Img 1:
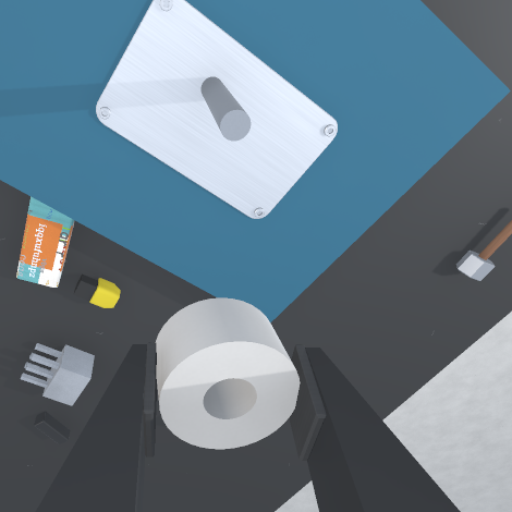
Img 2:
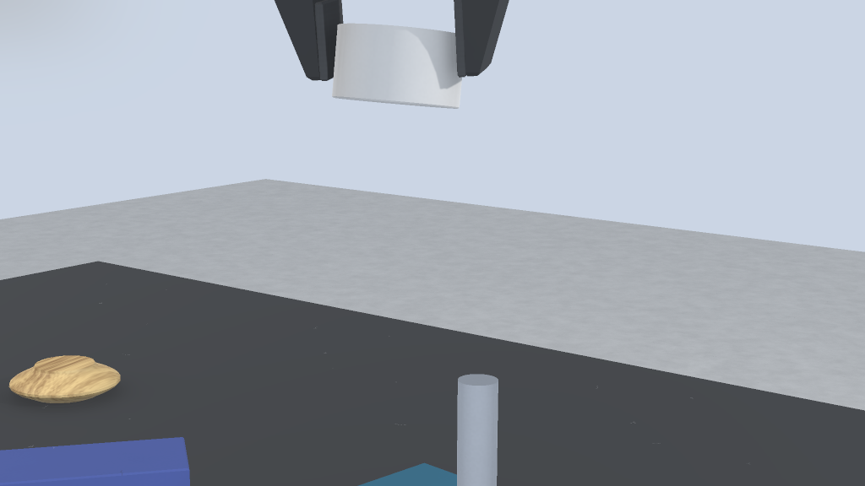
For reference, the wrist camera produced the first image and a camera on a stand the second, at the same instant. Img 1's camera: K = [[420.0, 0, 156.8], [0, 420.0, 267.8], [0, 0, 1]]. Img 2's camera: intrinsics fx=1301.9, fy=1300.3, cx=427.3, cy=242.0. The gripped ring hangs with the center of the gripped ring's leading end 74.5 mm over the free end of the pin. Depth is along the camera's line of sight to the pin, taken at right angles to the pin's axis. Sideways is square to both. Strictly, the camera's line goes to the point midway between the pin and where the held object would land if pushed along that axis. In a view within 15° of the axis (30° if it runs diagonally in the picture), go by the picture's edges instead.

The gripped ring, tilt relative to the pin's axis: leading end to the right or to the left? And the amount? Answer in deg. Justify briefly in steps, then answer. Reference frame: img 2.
Leading end at (395, 103)
10 mm back along its center line: (399, 59)
If it were straight, that would be at (395, 59)
The difference has a component of 3.6 px to the right
At about 4.4 px/mm, that's 3.6 / 4.4 = 0.8 mm
Its rear end leans asin(0.8 / 10) = 5° that way, so its leading end points to the left
Answer: 5° left
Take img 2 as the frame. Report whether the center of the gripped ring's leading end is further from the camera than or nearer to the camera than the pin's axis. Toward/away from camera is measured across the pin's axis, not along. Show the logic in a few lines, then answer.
Img 2: leading end at (395, 103), pin at (478, 379)
Img 1: leading end at (214, 349), pin at (235, 125)
Let g be the gap along the axis, d the offset away from img 2's camera, and s the offset to the right in img 2
s ≈ -20.5 mm
In img 2 it looks 62.6 mm out along the axis: 0.96 g + 0.29 d + 0.01 s = 62.6
In img 1 it looks 40.1 mm out along the axis: 0.31 g - 0.86 d + 0.41 s = 40.1
Solving: g = 74.4 mm, d = -29.6 mm
Answer: Nearer
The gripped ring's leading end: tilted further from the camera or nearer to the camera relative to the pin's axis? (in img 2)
Nearer
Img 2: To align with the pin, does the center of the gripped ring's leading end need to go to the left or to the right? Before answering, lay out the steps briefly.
Leading end at (395, 103), pin at (478, 379)
Gap along the axis ≈ 74.5 mm
Pushed straight on, it lands at (395, 415)
Its miss has a component of 81.9 px to the left
Scale that way ≈ 4.0 px/mm
Offset = 81.9 / 4.0 = 20.5 mm
Answer: Right
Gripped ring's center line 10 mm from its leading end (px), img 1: (223, 377)
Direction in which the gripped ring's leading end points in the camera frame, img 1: [-0.07, -0.45, 0.89]
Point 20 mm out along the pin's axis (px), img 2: (478, 305)
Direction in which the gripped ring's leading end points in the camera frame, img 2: [-0.09, 0.99, 0.09]
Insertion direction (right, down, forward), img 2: [0.00, 0.98, 0.19]
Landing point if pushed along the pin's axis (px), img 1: (190, 213)
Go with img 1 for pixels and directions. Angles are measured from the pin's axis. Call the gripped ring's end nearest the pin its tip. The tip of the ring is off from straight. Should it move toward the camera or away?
toward
